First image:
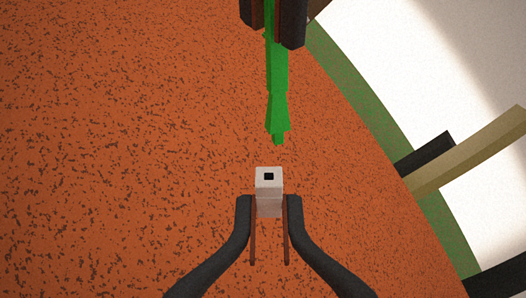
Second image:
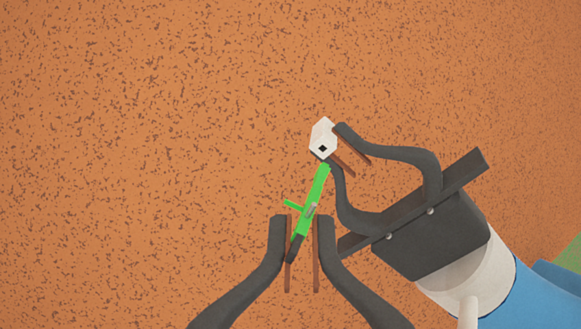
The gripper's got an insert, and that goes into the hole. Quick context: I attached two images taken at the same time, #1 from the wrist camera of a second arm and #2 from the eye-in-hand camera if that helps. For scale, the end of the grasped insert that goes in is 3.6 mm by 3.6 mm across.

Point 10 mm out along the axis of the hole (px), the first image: (268, 159)
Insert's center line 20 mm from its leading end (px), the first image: (277, 91)

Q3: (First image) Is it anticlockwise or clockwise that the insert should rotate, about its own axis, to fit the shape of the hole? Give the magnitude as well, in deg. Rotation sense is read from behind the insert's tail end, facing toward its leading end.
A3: Unclear from this view: probably between 42 degrees clockwise and 8 degrees clockwise. A closer look or another angle would help.
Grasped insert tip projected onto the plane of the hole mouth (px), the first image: (276, 176)

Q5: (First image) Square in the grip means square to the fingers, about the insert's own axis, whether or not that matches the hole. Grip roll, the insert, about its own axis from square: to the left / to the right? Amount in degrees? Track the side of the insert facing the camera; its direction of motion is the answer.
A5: Can't tell exactly from this view: somewhere between 52 degrees left and 17 degrees left. A closer look or another angle would help.
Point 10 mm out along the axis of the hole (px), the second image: (321, 159)
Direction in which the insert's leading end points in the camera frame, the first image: [0.03, 0.81, 0.59]
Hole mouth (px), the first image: (268, 176)
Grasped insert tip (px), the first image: (277, 142)

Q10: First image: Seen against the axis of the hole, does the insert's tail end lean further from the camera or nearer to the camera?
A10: Further

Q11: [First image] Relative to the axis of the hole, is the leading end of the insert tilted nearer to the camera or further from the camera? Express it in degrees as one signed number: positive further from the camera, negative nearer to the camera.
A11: -9
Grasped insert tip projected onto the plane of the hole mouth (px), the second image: (326, 144)
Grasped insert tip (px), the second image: (324, 166)
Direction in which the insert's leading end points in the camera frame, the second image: [0.27, -0.50, 0.82]
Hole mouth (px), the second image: (322, 148)

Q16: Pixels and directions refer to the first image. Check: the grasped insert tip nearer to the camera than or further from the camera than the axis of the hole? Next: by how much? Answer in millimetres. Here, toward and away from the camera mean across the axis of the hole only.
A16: 0.2 mm further

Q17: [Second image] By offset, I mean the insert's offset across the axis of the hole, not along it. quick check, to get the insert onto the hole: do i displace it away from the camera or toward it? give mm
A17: away from the camera, 2.7 mm

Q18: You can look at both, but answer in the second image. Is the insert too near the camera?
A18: Yes
